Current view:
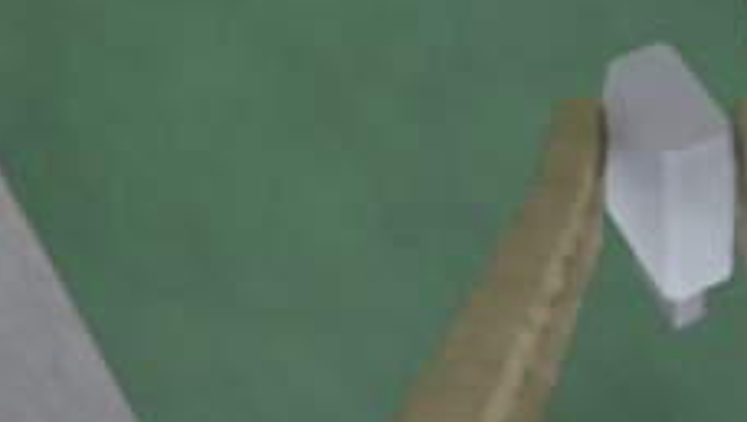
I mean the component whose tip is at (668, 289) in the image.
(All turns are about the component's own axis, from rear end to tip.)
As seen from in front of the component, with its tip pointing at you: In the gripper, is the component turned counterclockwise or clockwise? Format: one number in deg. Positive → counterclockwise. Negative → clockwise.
-29
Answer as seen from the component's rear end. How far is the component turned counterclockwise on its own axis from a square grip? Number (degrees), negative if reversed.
29
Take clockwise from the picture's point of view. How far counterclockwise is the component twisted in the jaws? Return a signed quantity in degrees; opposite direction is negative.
29
